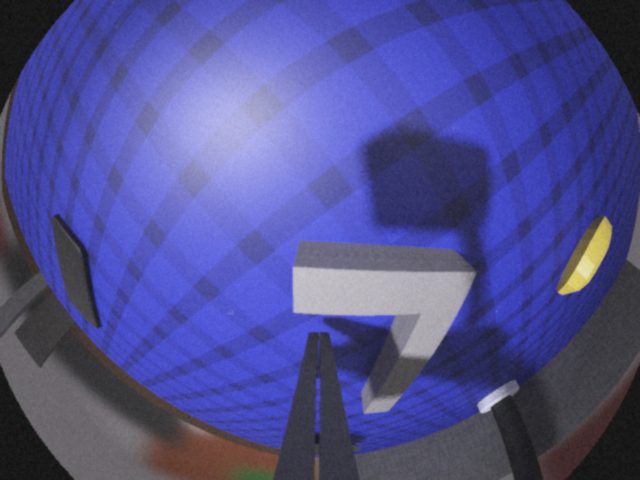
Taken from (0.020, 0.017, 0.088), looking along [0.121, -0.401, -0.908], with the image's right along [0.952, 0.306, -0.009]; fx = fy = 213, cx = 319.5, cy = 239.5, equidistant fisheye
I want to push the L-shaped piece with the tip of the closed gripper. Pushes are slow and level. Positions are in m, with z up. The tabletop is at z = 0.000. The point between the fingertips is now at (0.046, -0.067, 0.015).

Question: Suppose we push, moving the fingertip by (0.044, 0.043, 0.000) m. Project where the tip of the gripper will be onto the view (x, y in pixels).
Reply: (432, 290)

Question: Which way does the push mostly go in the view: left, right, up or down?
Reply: right

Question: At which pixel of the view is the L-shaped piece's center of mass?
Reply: (394, 343)

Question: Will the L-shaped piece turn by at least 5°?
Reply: Yes.
